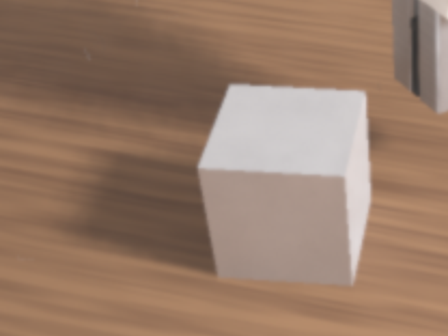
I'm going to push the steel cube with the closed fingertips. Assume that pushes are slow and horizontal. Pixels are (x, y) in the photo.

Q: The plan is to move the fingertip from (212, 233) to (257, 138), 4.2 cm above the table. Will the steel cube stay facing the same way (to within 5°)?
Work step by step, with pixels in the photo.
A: In the photo, it goes mostly up.
The center of mass is at (291, 184). Projected to the push's height, it's at (286, 139).
The push's line passes left of the center of mass.
Pushing up, left of the center of mass, turns it clockwise.
Answer: No.
